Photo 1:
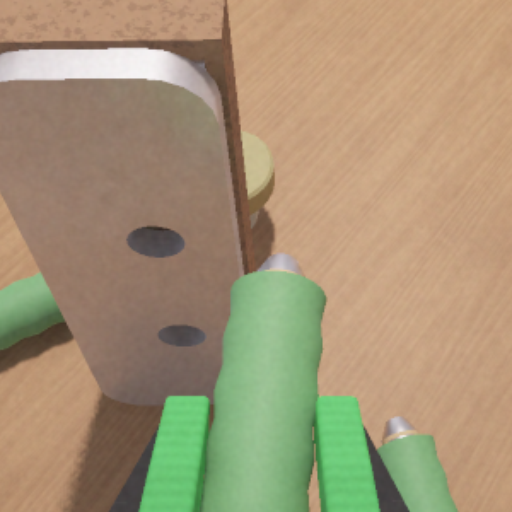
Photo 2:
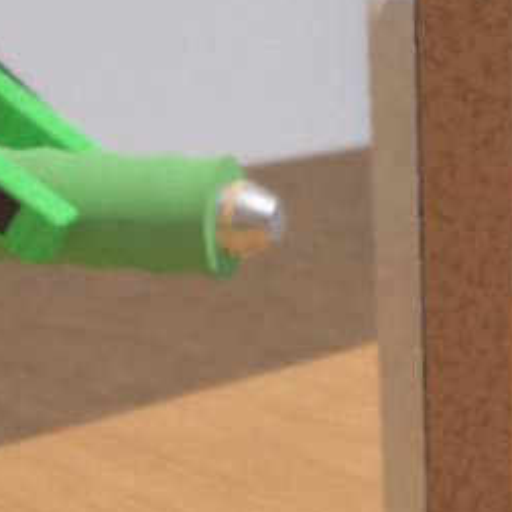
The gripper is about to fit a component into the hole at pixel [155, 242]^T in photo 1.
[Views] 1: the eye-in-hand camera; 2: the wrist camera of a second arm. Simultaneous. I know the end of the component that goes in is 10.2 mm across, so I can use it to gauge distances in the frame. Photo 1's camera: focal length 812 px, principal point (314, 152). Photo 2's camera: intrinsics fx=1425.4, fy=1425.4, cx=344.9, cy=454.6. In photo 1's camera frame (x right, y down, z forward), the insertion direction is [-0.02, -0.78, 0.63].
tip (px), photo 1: (282, 262)
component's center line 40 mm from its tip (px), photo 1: (256, 486)
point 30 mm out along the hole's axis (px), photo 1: (138, 385)
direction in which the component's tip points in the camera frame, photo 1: [0.07, -0.75, 0.66]
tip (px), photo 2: (277, 221)
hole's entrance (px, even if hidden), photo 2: (394, 257)
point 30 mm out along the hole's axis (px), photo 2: (208, 257)
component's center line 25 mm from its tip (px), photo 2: (111, 211)
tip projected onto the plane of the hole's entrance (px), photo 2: (359, 221)
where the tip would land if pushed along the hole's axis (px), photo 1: (283, 210)

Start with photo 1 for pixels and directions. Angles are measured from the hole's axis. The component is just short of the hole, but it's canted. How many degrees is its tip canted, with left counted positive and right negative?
-5°

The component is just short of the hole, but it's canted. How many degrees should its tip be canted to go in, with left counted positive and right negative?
+5°

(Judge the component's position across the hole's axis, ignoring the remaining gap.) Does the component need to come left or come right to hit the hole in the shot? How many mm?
Left, 24.3 mm

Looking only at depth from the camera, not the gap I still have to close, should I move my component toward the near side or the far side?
Toward the far side.

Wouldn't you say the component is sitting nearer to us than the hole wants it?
Yes

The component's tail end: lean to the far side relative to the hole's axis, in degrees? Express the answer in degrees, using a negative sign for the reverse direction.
-2
